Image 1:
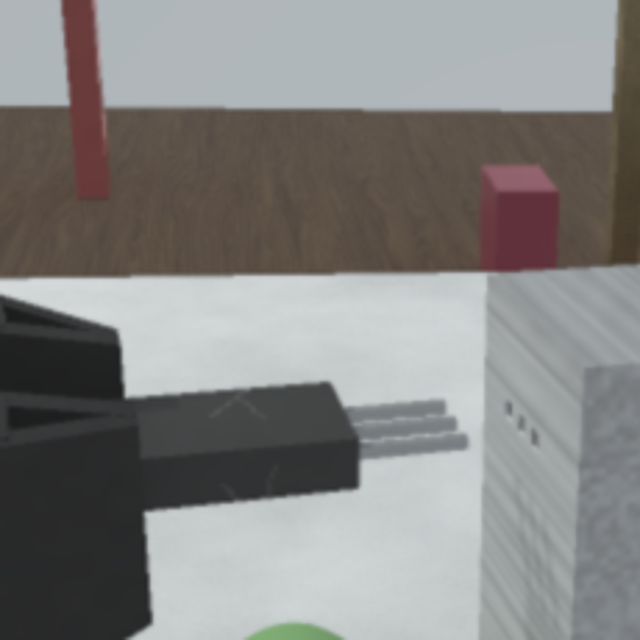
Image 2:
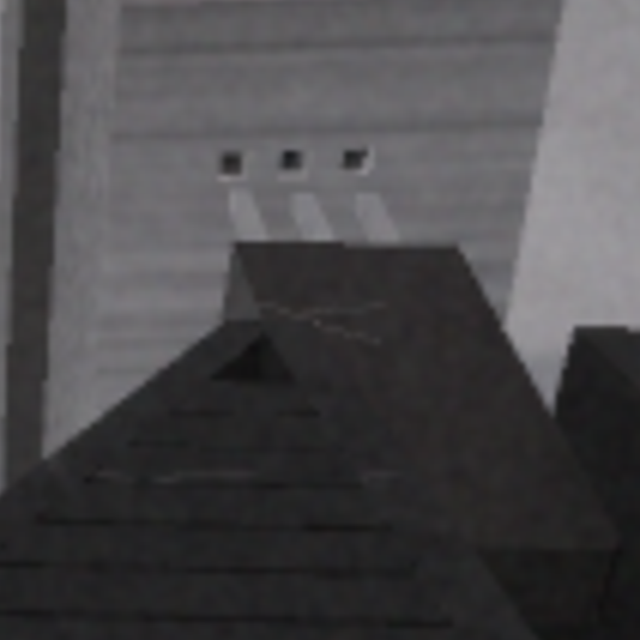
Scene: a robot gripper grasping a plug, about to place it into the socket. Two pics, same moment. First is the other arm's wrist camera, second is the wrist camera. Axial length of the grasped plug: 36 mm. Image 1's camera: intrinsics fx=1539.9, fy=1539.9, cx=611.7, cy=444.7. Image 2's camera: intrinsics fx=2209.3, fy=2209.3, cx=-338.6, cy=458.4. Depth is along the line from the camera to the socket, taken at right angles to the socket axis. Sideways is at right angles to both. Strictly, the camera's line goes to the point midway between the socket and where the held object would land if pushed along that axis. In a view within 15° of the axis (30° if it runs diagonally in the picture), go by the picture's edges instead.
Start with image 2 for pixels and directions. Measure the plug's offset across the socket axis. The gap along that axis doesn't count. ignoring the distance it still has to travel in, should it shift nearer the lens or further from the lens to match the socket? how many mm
further from the lens, 1 mm
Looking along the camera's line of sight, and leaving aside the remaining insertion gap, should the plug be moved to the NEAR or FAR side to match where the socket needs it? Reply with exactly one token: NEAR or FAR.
FAR
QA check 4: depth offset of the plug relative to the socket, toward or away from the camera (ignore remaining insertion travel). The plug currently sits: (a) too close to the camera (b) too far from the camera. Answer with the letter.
a
